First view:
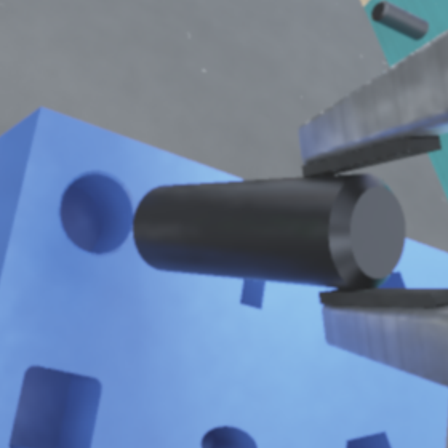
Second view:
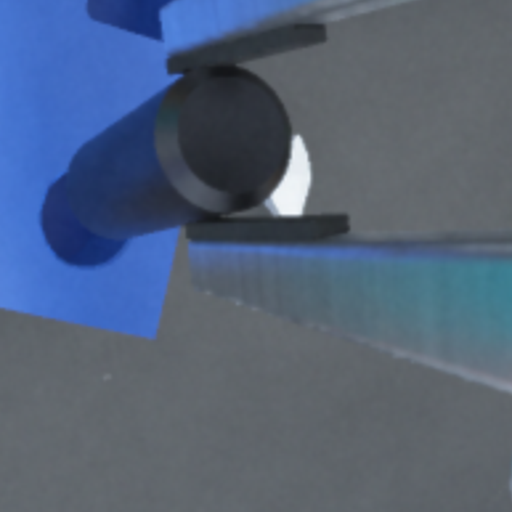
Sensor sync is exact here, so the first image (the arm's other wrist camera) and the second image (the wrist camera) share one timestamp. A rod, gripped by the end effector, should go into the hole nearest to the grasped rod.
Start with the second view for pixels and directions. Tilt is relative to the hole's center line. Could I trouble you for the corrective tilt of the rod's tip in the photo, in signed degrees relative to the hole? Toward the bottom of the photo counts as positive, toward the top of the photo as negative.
-6.2°
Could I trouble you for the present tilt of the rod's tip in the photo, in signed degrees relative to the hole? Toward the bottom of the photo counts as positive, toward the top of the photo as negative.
+6.2°
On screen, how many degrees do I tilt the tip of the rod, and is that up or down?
6.2°, up
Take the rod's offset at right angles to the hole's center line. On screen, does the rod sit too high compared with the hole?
Yes
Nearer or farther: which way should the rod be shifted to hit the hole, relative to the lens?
Farther
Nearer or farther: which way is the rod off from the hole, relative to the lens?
Nearer
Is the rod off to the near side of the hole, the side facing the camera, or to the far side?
near
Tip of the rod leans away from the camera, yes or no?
Yes
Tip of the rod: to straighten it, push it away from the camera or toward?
Toward
